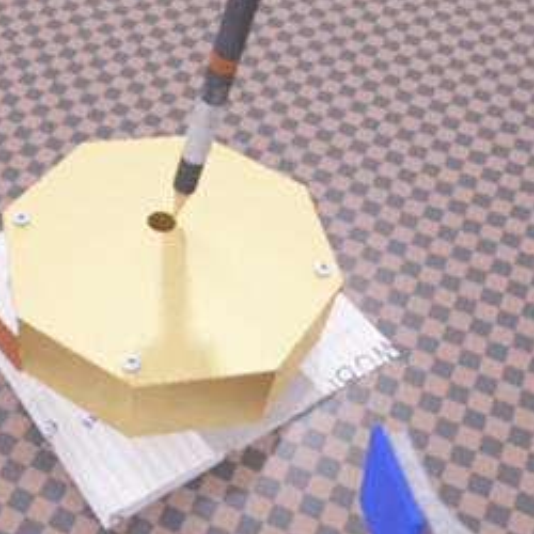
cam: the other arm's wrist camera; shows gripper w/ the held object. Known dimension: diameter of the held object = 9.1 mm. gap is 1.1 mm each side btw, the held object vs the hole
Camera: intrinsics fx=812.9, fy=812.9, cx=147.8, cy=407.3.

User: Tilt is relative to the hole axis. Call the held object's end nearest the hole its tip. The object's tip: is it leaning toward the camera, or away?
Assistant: toward
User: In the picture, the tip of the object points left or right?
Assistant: left
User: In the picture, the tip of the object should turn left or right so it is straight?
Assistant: right
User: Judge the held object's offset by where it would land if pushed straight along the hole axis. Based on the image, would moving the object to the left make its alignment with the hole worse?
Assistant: No
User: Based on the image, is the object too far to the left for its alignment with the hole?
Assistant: No
